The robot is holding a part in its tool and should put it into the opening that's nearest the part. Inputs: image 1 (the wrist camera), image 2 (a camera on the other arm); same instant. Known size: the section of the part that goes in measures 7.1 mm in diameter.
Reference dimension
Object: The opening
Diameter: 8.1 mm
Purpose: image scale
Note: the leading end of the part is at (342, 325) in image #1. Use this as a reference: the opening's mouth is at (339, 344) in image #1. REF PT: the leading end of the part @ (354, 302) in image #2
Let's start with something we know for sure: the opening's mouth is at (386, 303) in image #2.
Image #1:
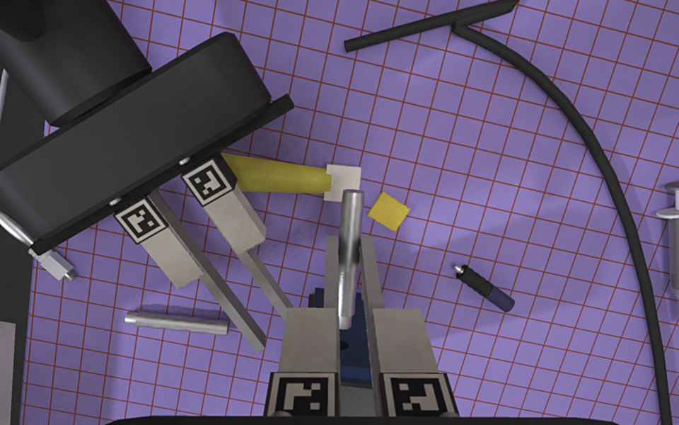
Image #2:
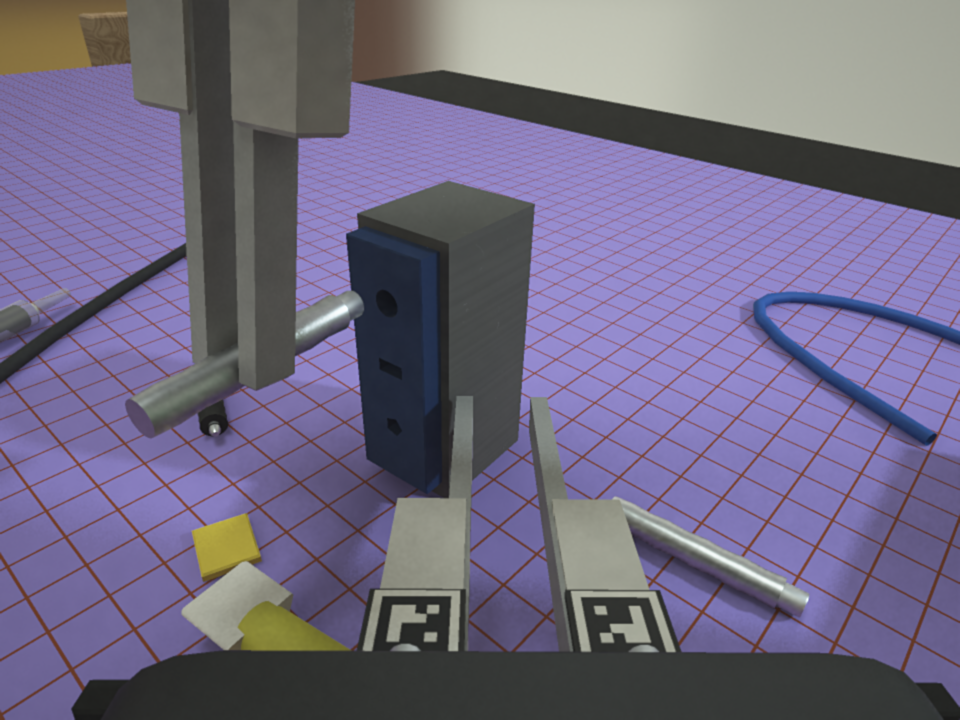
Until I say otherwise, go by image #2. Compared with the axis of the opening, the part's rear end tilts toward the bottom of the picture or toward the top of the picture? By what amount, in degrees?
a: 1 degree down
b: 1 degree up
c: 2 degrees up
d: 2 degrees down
d

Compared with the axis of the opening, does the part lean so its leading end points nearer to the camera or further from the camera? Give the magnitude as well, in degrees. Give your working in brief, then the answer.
Leading end at (354, 302)
50 mm back along its center line: (180, 396)
If it were straight, that would be at (171, 391)
The difference has a component of 4.5 px nearer to the camera
At about 1.86 px/mm, that's 4.5 / 1.86 = 2.4 mm
Its rear end leans asin(2.4 / 50) = 3° that way, so its leading end points further from the camera
So: 3 degrees further

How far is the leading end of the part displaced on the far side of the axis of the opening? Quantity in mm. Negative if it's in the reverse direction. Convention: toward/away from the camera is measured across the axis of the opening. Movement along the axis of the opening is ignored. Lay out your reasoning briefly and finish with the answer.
Image #2: leading end at (354, 302), opening at (386, 303)
Image #1: leading end at (342, 325), opening at (339, 344)
Let g be the gap along the axis, d the offset away from image #2's camera, and s the offset downward in image #2
s ≈ -3.9 mm
In image #2 it looks 7.2 mm out along the axis: 0.78 g + 0.62 d + 0.01 s = 7.2
In image #1 it looks 0.0 mm across the axis (right is positive): 0.75 d - 0.66 s = 0.0
Solving: g = 12.0 mm, d = -3.4 mm
So: -3.4
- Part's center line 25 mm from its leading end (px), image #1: (347, 270)
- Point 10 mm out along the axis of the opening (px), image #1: (342, 324)
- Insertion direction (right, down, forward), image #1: [-0.14, 0.97, 0.22]
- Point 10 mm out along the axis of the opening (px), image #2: (359, 317)
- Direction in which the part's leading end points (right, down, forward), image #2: [0.55, -0.44, 0.71]
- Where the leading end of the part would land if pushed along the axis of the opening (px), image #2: (387, 287)
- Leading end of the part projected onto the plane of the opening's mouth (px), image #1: (338, 350)

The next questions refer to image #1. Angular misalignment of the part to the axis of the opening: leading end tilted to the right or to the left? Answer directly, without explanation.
Right
